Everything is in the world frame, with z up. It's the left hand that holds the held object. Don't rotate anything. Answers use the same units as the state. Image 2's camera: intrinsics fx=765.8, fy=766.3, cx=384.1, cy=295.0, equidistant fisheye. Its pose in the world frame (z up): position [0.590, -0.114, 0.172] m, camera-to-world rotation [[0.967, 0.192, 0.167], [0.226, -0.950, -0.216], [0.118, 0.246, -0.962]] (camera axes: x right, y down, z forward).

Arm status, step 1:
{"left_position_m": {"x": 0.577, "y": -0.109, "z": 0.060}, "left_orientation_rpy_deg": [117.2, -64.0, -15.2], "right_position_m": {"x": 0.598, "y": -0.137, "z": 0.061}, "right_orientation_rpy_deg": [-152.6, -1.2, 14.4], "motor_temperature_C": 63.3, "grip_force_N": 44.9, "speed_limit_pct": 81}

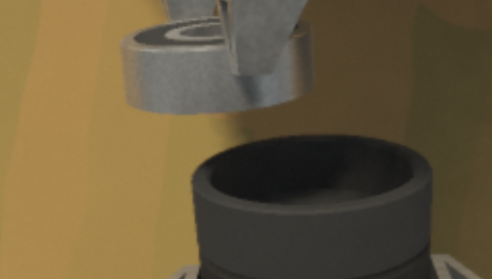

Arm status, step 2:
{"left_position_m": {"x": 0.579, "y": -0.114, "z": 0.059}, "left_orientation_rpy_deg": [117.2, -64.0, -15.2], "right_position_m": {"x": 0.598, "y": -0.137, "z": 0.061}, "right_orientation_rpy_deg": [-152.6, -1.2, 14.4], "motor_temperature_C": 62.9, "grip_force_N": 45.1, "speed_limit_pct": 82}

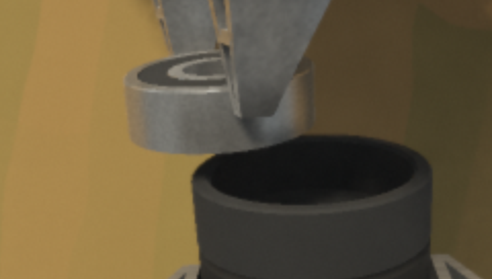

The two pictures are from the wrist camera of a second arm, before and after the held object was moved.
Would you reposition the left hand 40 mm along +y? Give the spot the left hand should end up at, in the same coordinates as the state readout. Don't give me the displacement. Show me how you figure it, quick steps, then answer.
Now at {"x": 0.579, "y": -0.114, "z": 0.059}
Move by {"x": 0.000, "y": 0.040, "z": 0.000}
x: 0.579 + 0.000 = 0.579
y: -0.114 + 0.040 = -0.074
z: 0.059 + 0.000 = 0.059
Answer: {"x": 0.579, "y": -0.074, "z": 0.059}
